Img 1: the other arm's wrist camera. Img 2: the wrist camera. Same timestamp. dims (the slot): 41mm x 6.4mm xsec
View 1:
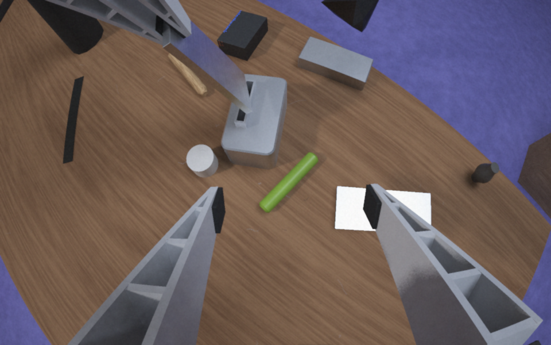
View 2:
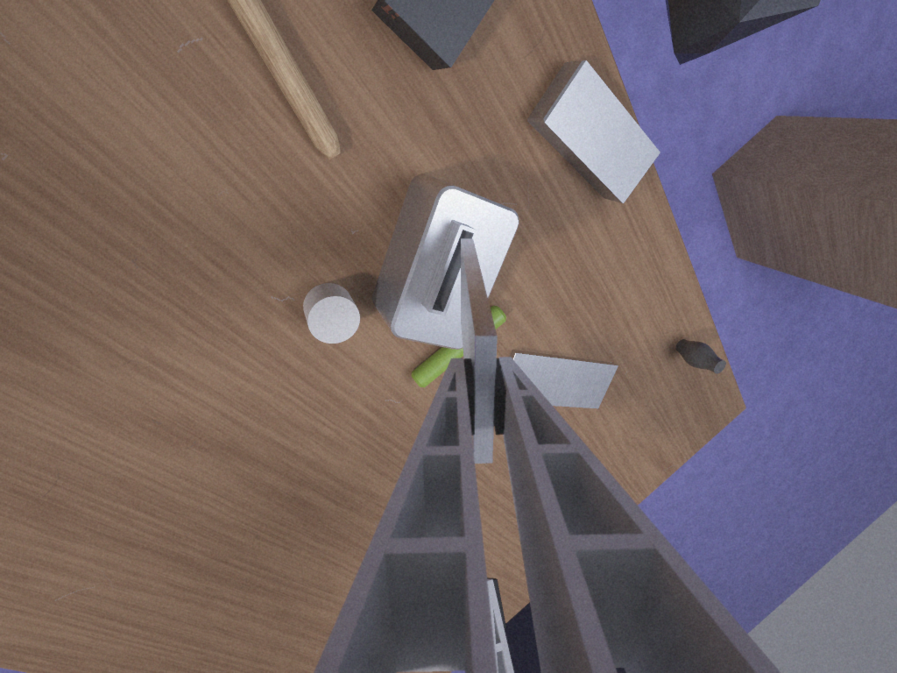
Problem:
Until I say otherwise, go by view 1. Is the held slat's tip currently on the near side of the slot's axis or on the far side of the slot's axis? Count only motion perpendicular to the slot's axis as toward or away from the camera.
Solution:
near side
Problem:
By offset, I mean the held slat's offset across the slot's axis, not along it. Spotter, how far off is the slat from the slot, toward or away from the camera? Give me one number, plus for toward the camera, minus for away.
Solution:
+0.9 mm
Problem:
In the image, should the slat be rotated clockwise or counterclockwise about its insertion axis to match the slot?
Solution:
clockwise
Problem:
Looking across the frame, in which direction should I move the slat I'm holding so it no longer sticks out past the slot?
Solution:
To the left.
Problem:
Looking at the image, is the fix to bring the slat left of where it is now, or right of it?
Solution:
The fix is to bring it left.
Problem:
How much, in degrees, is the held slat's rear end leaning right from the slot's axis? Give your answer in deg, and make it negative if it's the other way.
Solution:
-21
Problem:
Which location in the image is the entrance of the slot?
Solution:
(245, 100)
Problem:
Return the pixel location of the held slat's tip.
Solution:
(245, 93)
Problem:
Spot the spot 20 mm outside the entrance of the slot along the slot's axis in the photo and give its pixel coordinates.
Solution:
(242, 87)
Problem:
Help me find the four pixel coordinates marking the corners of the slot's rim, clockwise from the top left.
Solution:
(246, 80), (253, 81), (243, 121), (236, 120)
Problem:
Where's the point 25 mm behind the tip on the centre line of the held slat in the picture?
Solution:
(230, 78)
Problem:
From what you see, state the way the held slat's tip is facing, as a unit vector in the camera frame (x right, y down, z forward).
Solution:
[0.39, 0.21, 0.90]
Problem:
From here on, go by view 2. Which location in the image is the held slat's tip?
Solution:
(466, 282)
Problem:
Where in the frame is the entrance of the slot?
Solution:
(452, 272)
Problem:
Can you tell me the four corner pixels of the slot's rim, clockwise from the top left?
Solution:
(462, 229), (474, 233), (443, 312), (432, 309)
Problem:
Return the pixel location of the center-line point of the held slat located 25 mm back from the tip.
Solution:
(469, 301)
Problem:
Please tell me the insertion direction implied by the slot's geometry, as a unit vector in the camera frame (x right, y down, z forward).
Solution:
[-0.37, -0.42, 0.83]
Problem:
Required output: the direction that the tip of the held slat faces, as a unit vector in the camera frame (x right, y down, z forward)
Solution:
[-0.01, -0.43, 0.90]
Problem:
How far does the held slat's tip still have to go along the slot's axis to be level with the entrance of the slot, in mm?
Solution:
12.7 mm
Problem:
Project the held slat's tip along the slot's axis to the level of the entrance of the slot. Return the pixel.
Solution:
(456, 273)
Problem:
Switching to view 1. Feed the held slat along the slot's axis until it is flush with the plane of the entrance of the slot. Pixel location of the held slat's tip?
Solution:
(247, 100)
